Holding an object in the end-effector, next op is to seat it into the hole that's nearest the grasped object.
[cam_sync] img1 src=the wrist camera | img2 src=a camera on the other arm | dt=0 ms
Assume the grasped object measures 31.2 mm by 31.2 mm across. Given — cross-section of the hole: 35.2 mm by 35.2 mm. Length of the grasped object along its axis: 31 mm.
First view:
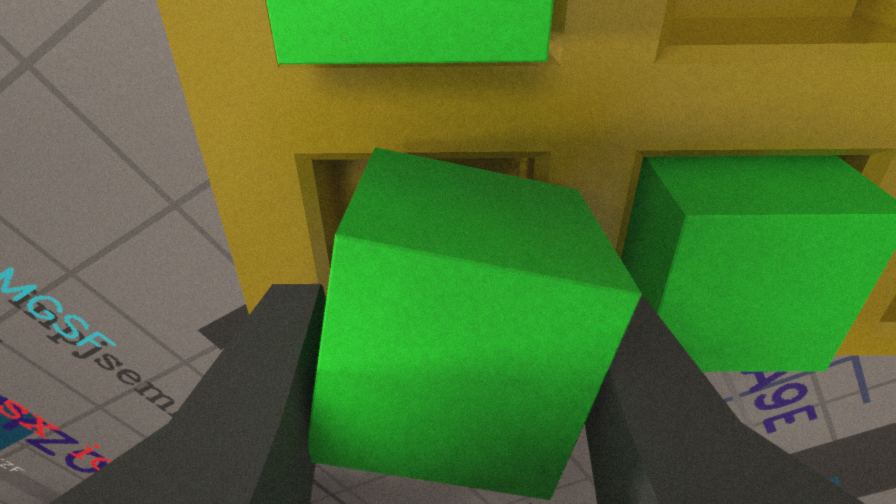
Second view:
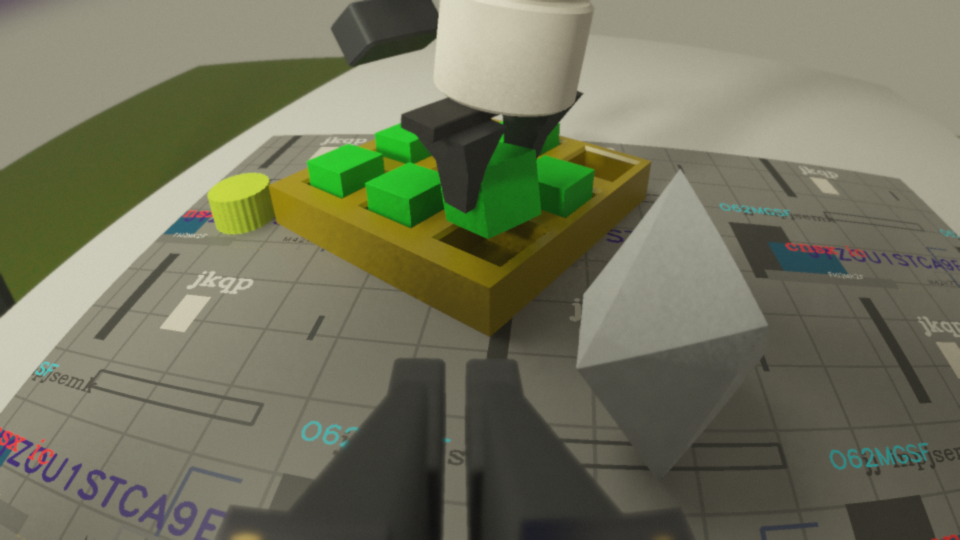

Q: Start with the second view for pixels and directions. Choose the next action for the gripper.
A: Swing the object's tail end 7 deg right and 5 deg to the near side, pivoting on its leading end. Turn it 13 deg counterclockwise, as seen from its tail end. Shift the object 5.9 mm to the near side. Then push it straight in.
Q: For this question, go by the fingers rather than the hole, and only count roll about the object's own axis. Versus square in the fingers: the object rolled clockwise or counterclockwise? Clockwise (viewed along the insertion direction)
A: Clockwise
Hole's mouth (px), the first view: [426, 256]
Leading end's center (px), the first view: [455, 258]
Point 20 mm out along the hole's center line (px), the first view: [421, 338]
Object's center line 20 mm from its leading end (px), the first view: [456, 329]
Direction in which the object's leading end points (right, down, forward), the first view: [0.01, -0.45, 0.90]
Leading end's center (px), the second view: [493, 217]
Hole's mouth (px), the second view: [492, 233]
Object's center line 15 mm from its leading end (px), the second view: [489, 187]
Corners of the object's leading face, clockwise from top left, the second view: [446, 221], [497, 199], [541, 214], [488, 239]
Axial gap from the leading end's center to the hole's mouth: 4.7 mm
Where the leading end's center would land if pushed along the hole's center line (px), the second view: [493, 226]
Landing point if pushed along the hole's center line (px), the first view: [455, 241]
